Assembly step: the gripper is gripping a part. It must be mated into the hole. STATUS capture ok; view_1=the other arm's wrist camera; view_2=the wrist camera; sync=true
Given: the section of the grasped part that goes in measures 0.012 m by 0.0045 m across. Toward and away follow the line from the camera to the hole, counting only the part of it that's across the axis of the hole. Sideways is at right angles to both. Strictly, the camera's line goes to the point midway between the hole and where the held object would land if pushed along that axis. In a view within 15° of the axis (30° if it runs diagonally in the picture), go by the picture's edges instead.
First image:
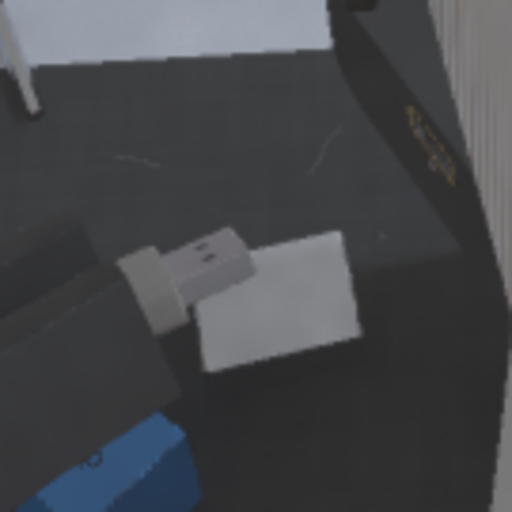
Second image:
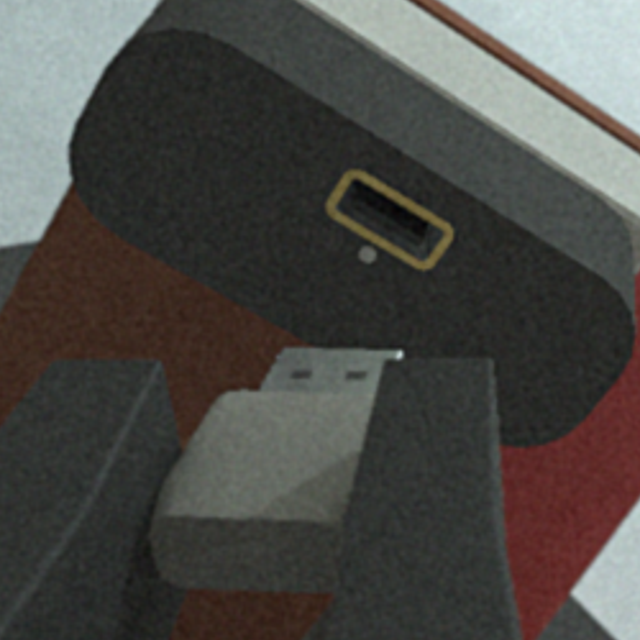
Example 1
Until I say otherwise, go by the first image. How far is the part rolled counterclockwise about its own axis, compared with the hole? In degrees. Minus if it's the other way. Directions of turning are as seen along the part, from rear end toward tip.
36

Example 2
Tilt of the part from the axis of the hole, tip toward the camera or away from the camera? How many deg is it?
toward, 3°

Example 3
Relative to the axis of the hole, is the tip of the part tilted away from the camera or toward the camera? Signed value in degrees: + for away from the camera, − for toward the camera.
-3

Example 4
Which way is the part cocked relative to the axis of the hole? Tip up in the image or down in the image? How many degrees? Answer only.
down, 5°
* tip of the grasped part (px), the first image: (243, 249)
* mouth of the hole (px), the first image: (432, 145)
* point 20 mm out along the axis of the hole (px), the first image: (324, 205)
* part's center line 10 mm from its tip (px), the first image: (183, 277)
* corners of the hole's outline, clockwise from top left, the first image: (411, 109), (451, 164), (453, 182), (413, 127)
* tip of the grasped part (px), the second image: (345, 368)
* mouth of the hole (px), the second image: (390, 220)
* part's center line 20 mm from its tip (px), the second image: (291, 474)
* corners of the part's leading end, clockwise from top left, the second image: (283, 346), (402, 349), (406, 389), (288, 386)
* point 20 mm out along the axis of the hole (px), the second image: (366, 299)
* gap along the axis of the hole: 34.4 mm
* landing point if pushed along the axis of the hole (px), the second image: (390, 220)
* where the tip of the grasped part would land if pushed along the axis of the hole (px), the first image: (432, 145)
